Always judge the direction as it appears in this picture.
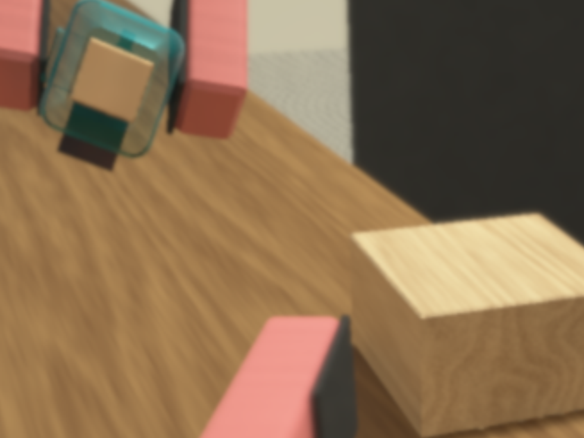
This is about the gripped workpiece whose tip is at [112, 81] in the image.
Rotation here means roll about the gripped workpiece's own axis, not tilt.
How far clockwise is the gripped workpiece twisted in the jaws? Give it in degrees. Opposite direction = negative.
14
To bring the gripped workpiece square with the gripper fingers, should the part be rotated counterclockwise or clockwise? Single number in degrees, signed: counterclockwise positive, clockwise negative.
14
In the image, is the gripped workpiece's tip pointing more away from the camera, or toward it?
toward
